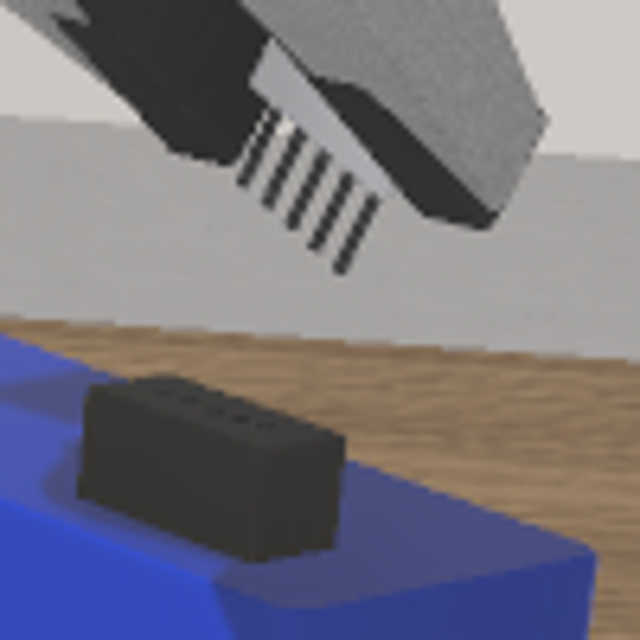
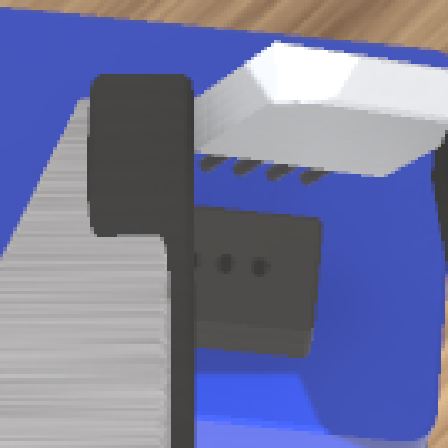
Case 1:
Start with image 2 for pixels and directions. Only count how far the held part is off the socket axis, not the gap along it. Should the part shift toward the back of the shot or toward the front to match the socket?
Toward the front

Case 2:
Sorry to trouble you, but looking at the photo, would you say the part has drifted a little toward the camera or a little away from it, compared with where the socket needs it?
away

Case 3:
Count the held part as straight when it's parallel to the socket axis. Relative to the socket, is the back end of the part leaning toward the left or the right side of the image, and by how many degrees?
Toward the right side, 24 degrees

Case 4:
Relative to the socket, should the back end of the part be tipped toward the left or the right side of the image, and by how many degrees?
Toward the left side, 24 degrees

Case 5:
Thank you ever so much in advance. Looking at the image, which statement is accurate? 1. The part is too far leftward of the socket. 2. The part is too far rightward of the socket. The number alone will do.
2

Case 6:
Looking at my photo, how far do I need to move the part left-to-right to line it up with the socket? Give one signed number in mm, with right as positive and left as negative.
-3.2 mm

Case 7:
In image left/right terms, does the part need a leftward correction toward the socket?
Yes

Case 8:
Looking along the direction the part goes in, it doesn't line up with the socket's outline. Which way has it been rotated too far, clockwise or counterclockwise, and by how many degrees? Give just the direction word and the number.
counterclockwise 7
